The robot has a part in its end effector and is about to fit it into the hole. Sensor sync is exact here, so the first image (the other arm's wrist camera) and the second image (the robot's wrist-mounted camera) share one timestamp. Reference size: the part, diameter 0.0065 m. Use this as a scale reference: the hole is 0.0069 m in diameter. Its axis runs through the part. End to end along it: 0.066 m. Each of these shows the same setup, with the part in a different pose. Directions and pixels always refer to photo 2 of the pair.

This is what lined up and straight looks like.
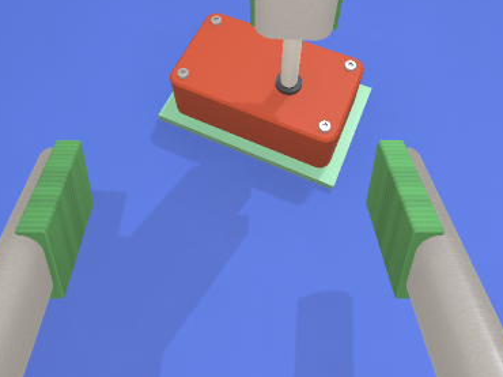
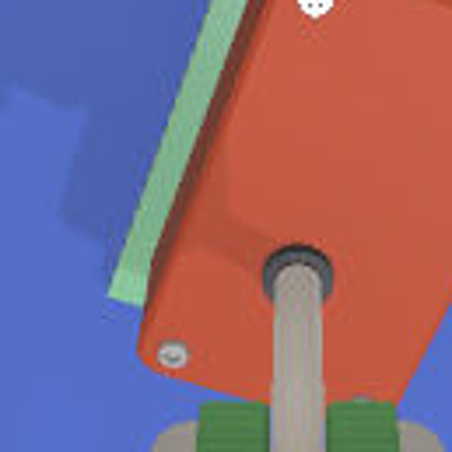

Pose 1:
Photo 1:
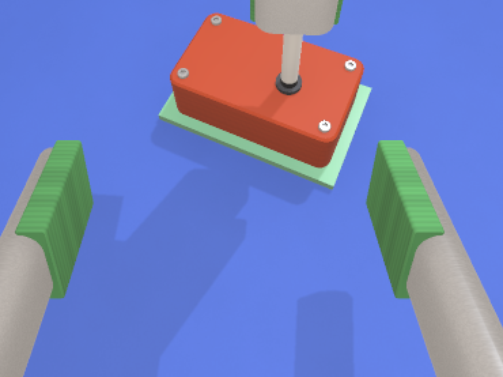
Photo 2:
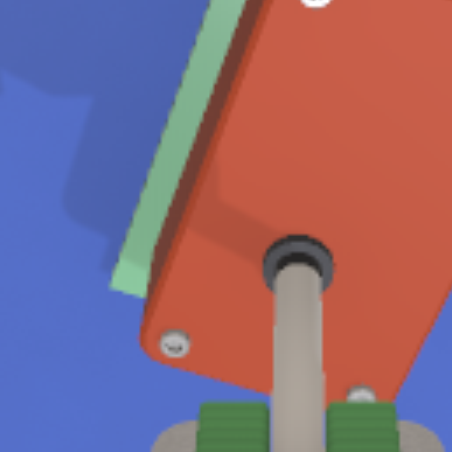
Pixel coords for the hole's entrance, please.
(298,272)

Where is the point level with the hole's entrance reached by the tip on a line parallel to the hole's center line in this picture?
(298,272)

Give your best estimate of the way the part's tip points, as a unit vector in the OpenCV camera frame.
[0.00, -0.54, 0.84]
